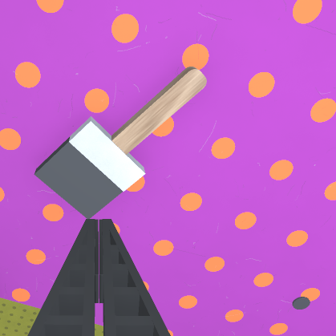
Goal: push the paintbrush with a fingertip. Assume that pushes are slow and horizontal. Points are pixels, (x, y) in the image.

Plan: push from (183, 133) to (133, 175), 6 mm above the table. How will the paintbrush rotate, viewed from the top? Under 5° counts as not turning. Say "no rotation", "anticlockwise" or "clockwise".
clockwise
